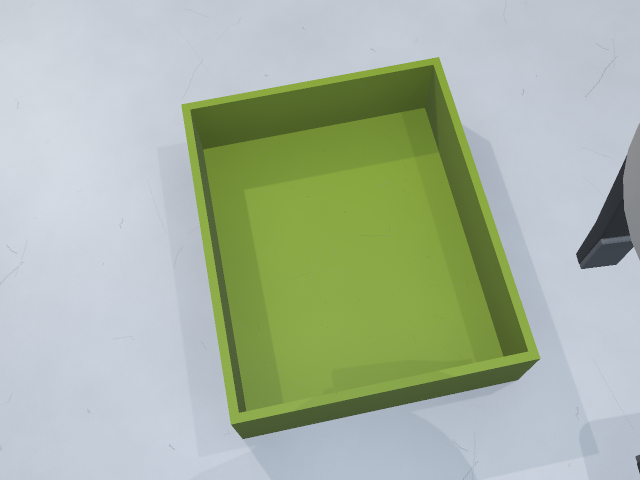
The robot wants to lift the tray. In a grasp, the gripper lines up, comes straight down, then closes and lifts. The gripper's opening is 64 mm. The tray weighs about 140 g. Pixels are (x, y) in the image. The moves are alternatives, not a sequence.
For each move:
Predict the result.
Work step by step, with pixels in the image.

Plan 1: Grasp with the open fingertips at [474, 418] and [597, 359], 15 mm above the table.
Way in: clear.
Between the pads: nothing. They close 2 mm to the side of it.
Answer: The fingers miss it, and close on air.

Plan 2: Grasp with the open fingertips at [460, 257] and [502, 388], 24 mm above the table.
Way in: clear.
The fingers overlap it by 18 mm from their tips.
Width at the pads: 4 mm
Once gripped, the pads press on it head-on.
Weight: about 140 g
Center of mass: [345, 244], 94 mm horizontally from the middle of where it's gripped
The pads can hold that.
Answer: It's held firmly, and lifts cleanly.

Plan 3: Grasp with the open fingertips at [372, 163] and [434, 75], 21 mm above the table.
Way in: clear.
The fingers overlap it by 21 mm from their tips.
Width at the pads: 13 mm
Once gripped, the pads press on it about 20° from head-on.
Weight: about 140 g
Center of mass: [345, 244], 99 mm horizontally from the middle of where it's gripped
The pads can hold that.
Answer: It's held firmly, and lifts cleanly.

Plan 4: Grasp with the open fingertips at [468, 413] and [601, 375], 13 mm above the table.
Way in: clear.
Between the pads: nothing. They close 4 mm to the side of it.
Answer: The fingers miss it, and close on air.

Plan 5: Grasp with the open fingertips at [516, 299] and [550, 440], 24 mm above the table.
Way in: a finger hits the tray at [510, 286].
Answer: A finger hits the tray on the way in.

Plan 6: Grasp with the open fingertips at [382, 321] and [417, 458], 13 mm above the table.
Way in: clear.
The fingers overlap it by 28 mm from their tips.
Width at the pads: 3 mm
Once gripped, the pads press on it head-on.
Weight: about 140 g
Center of mass: [345, 244], 79 mm horizontally from the middle of where it's gripped
The pads can hold that.
Answer: It's held firmly, and lifts cleanly.

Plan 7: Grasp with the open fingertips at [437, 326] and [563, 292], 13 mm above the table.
Way in: clear.
The fingers overlap it by 28 mm from their tips.
Width at the pads: 4 mm
Once gripped, the pads press on it head-on.
Weight: about 140 g
Center of mass: [345, 244], 80 mm horizontally from the middle of where it's gripped
The pads can hold that.
Answer: It's held firmly, and lifts cleanly.
